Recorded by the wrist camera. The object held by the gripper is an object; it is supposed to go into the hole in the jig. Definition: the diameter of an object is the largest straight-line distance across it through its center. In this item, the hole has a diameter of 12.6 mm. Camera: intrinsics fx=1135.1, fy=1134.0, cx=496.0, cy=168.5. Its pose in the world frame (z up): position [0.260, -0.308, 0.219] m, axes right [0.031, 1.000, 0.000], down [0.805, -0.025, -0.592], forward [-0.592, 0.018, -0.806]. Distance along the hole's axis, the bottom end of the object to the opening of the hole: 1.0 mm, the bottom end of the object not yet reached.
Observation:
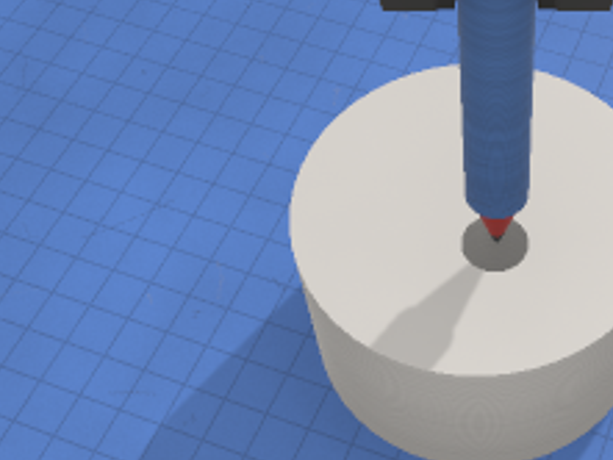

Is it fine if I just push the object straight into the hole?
Yes. It's lined up and straight, so guide it straight in.
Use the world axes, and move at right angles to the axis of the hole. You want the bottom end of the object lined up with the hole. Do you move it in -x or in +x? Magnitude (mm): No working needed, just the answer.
0.0 mm
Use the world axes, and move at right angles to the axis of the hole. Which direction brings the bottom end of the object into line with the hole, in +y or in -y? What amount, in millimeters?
0.4 mm -y
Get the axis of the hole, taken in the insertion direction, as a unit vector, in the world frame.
[0.00, 0.00, -1.00]
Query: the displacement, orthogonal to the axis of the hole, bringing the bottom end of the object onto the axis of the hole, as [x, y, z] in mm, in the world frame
[0.0, -0.4, 0.0]
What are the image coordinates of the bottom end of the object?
[496, 240]
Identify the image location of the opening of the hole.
[494, 243]
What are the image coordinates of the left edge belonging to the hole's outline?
[461, 243]
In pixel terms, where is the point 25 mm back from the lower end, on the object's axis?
[496, 159]
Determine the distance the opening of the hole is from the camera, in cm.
21.1 cm
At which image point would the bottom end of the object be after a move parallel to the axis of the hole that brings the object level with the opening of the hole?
[496, 243]
